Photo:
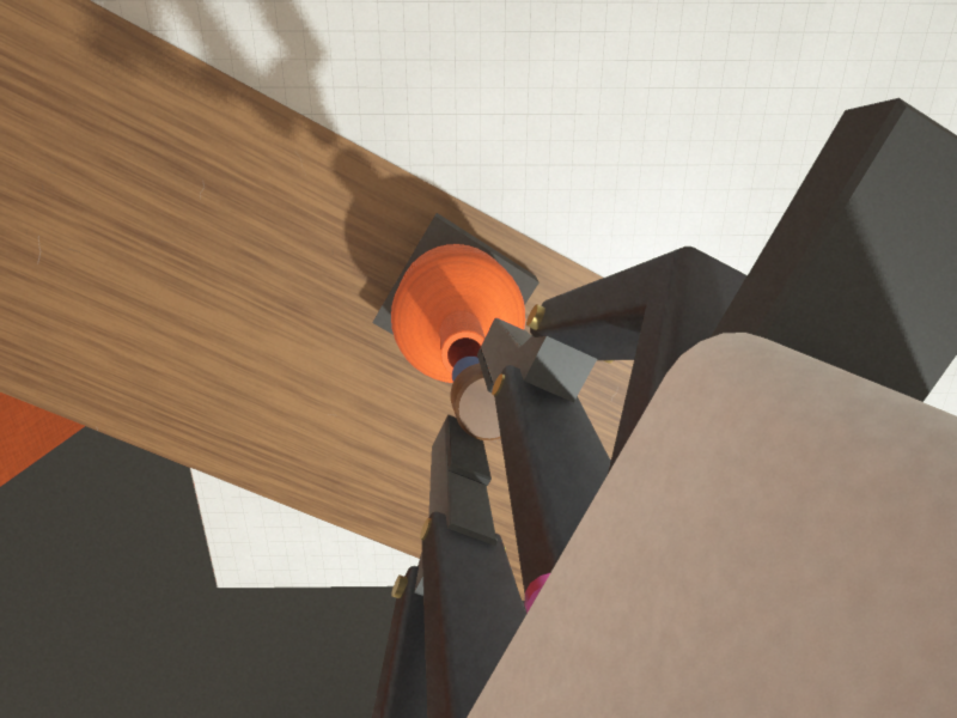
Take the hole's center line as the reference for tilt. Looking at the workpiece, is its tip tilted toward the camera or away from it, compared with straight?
away

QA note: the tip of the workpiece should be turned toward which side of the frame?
Right

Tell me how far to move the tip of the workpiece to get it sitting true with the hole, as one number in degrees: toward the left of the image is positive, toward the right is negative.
-5°
